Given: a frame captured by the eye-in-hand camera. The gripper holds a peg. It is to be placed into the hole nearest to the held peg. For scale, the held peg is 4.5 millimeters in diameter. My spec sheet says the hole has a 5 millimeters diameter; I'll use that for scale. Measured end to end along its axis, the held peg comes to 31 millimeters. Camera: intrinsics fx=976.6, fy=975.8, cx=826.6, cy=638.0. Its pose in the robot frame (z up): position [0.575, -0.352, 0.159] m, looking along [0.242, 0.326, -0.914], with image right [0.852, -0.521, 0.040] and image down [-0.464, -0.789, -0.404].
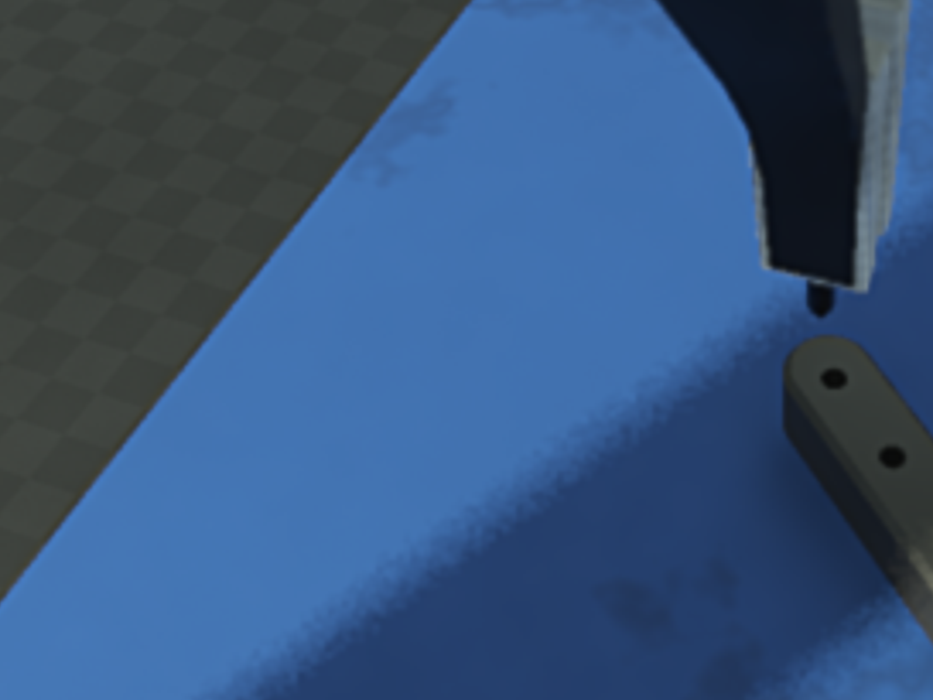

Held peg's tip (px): [820, 314]
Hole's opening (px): [834, 378]
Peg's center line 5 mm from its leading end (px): [820, 294]
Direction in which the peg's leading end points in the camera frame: [0.00, 0.29, 0.96]
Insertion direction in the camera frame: [-0.04, 0.40, 0.91]
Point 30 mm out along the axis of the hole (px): [843, 252]
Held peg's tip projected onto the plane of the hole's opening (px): [817, 392]
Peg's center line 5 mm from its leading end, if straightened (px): [821, 291]
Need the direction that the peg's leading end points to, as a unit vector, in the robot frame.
[0.10, 0.08, -0.99]
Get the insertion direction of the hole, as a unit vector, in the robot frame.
[0.00, 0.00, -1.00]
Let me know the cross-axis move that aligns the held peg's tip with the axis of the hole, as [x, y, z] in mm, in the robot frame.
[4.3, 1.1, 0.0]
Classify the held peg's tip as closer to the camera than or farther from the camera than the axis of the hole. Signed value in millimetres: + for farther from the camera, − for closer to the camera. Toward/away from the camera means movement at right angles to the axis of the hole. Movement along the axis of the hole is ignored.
-3.3
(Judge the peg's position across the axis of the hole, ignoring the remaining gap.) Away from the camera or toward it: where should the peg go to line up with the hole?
Away from it
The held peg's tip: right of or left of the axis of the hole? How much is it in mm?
Left, 2.9 mm
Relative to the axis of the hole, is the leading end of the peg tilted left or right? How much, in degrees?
Right, 2°
